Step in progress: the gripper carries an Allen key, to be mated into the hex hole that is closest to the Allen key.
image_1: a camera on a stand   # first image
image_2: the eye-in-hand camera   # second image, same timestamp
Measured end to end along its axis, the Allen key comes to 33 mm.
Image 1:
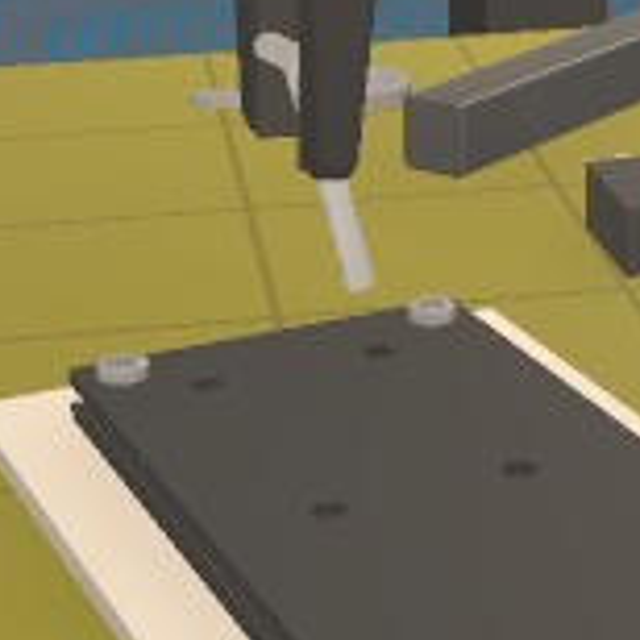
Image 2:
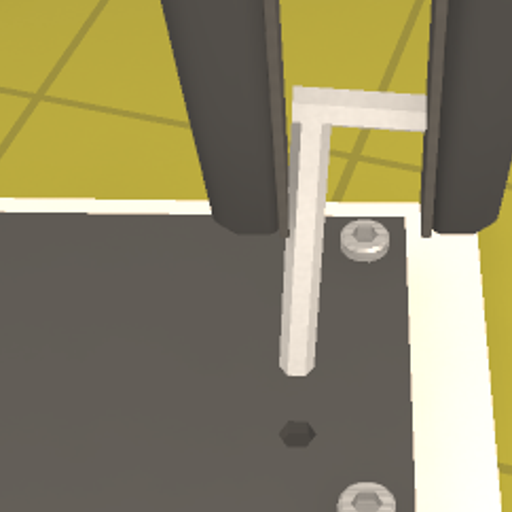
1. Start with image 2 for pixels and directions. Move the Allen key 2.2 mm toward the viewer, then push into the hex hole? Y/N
No. Tilt the Allen key's rear end 4° to the left and 12° toward the viewer, pivoting on its bottom. Then make that move, and slide it straight in.
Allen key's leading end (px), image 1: [360, 287]
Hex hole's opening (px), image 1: [379, 351]
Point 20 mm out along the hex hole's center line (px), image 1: [373, 203]
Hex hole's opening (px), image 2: [297, 434]
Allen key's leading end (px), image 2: [296, 368]
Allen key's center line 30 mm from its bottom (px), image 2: [311, 119]
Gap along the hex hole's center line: 9.1 mm
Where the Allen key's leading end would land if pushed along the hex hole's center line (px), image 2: [297, 419]
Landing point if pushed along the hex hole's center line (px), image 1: [363, 354]
